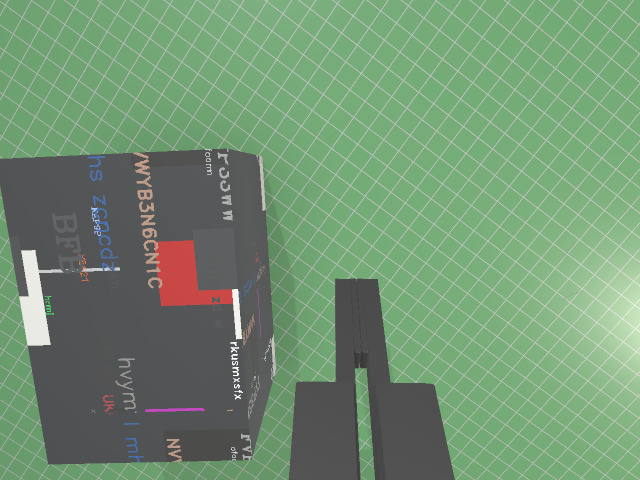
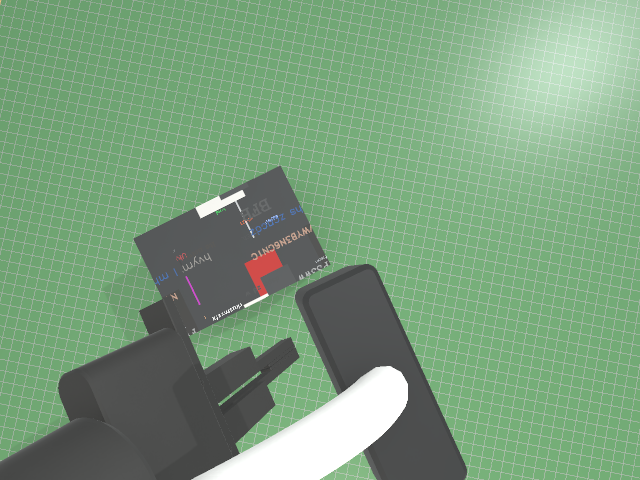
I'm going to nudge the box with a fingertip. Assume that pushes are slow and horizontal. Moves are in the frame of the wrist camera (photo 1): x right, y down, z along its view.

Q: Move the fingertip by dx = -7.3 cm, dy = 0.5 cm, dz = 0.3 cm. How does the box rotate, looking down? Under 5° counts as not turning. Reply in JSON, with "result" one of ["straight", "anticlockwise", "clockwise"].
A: {"result": "straight"}

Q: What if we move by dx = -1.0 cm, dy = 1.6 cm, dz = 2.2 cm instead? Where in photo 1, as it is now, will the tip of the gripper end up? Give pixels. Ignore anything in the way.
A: (327, 318)

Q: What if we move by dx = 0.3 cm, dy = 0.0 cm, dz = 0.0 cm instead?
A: (363, 286)
